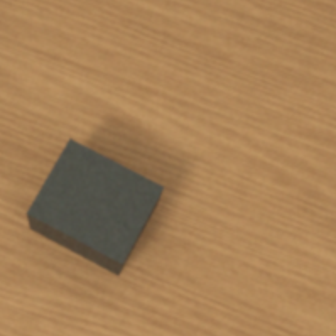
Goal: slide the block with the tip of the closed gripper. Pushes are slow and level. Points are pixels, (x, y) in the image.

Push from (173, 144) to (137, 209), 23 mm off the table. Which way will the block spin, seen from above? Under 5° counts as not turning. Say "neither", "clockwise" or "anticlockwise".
clockwise

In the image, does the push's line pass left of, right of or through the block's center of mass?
Right of it

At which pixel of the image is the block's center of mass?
(94, 208)

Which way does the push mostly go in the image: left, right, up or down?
down
